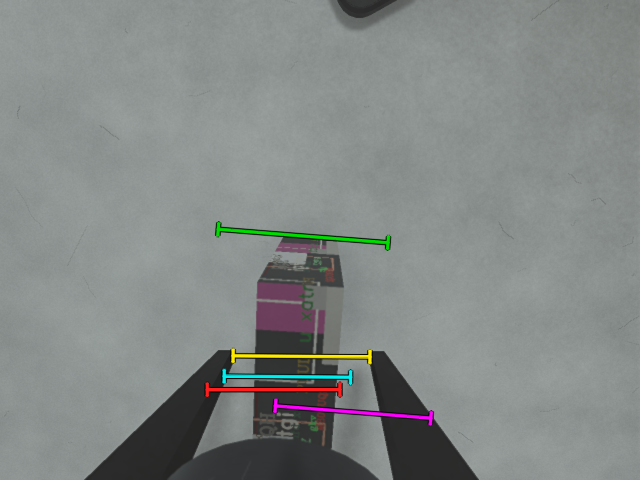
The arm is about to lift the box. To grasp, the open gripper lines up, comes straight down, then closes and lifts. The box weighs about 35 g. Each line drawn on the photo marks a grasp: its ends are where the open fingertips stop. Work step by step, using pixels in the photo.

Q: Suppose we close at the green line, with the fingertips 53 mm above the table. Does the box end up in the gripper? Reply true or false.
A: Open fingertips: [218, 229] and [388, 242]
Way in: clear.
Between the pads: nothing. They close 7 mm to the side of it.
Answer: false
